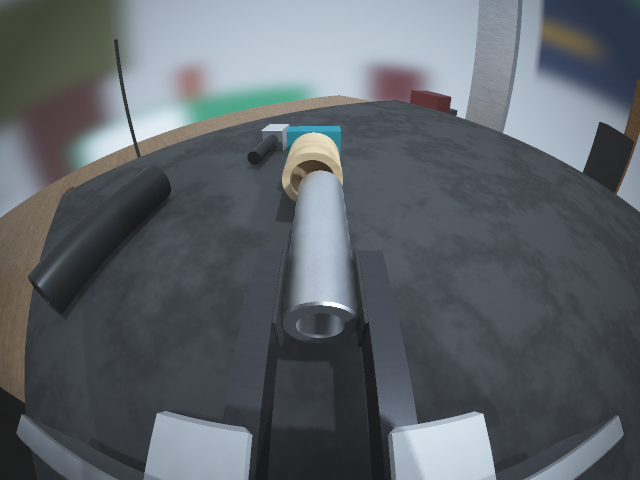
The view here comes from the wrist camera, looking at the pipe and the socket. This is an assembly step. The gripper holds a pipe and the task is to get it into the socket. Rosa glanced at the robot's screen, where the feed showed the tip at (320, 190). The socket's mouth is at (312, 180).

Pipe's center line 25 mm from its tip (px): (320, 228)
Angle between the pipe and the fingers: 0.1°
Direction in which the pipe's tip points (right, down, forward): [0.00, -0.64, 0.77]
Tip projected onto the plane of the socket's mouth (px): (320, 182)
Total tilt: 0.1°
